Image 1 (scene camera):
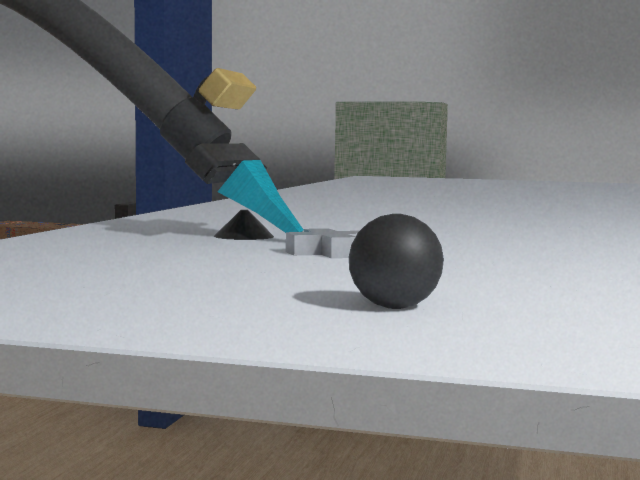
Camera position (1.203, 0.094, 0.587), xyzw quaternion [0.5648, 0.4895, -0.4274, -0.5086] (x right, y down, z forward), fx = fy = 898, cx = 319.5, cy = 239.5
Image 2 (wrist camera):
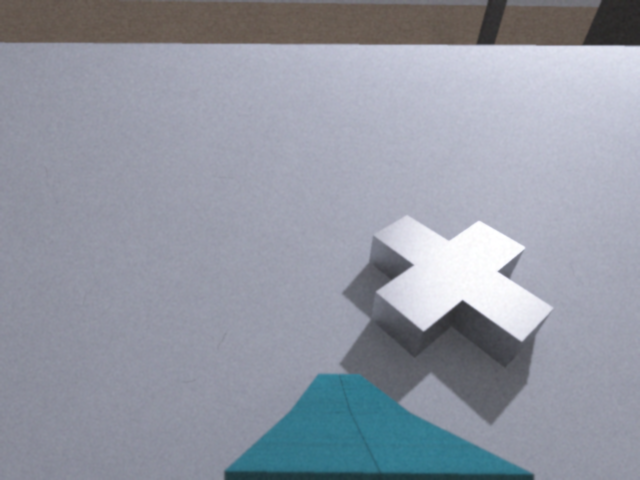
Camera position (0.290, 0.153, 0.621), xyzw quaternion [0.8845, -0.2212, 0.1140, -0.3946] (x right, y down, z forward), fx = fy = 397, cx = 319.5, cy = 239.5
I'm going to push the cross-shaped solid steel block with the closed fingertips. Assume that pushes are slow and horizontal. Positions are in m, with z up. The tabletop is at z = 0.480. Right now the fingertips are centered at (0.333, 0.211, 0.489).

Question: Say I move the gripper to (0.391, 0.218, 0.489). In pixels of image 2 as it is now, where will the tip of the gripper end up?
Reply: (446, 311)

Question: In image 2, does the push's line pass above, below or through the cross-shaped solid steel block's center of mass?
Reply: Below it

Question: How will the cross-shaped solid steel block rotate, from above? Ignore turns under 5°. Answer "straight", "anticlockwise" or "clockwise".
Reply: anticlockwise

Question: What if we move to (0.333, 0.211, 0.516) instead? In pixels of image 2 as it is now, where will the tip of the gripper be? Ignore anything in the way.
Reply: (343, 341)
